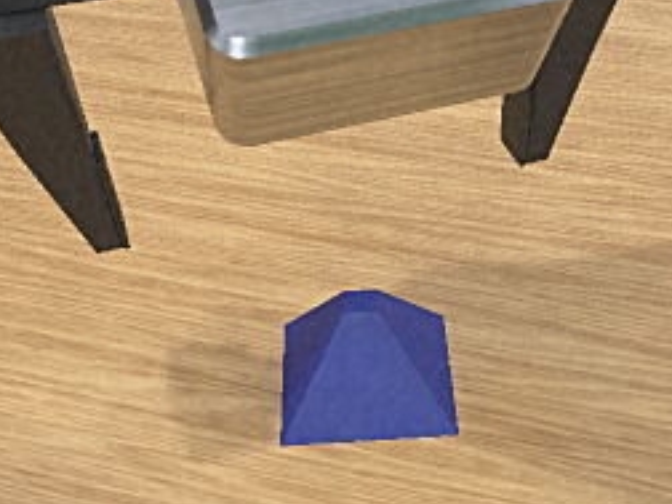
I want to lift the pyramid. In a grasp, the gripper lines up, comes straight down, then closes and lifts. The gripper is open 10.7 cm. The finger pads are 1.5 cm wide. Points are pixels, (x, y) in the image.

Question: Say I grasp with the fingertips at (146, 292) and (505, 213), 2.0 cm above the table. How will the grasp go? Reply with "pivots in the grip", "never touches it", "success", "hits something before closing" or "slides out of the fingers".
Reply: never touches it
